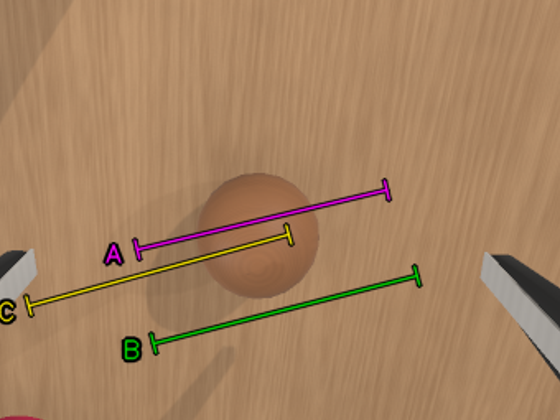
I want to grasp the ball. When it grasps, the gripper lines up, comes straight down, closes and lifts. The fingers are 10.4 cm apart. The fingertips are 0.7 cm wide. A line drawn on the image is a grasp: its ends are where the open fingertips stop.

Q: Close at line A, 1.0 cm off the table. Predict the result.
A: It's held firmly, and lifts cleanly.
